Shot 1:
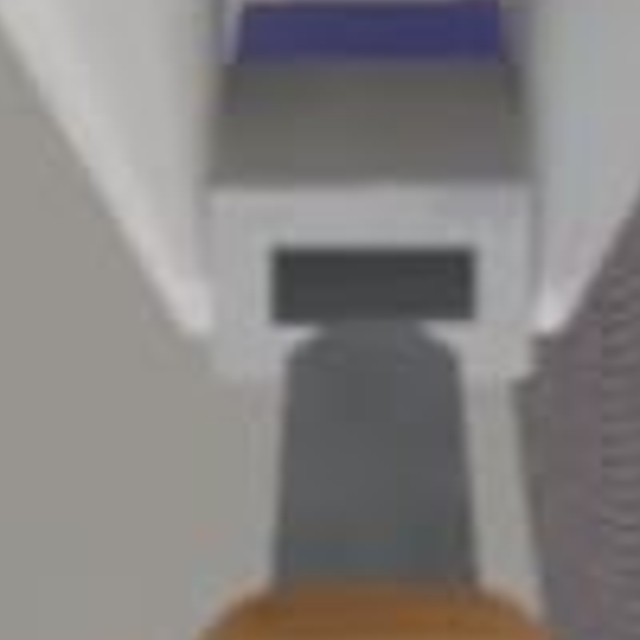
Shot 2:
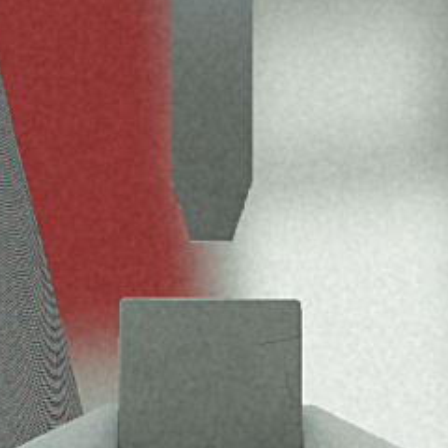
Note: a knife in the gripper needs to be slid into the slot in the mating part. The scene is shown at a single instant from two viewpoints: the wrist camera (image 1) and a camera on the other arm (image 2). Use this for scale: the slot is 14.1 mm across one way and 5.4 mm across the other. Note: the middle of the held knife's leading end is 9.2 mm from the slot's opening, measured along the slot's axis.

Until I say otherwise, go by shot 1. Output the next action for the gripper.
It's lined up and straight, so push it straight in.
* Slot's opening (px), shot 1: (373, 285)
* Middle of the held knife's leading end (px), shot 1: (372, 328)
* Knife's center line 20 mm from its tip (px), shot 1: (373, 435)
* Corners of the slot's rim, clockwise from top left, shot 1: (268, 245), (478, 244), (477, 324), (270, 325)
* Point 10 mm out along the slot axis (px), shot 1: (374, 332)
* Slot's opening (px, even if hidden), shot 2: (210, 311)
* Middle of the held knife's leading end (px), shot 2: (211, 241)
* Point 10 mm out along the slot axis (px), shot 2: (211, 236)
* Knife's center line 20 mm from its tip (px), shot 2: (212, 94)
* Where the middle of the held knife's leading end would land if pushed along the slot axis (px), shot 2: (211, 311)
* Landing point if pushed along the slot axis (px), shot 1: (372, 284)
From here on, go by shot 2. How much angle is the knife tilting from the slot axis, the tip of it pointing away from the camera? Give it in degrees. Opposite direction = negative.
0
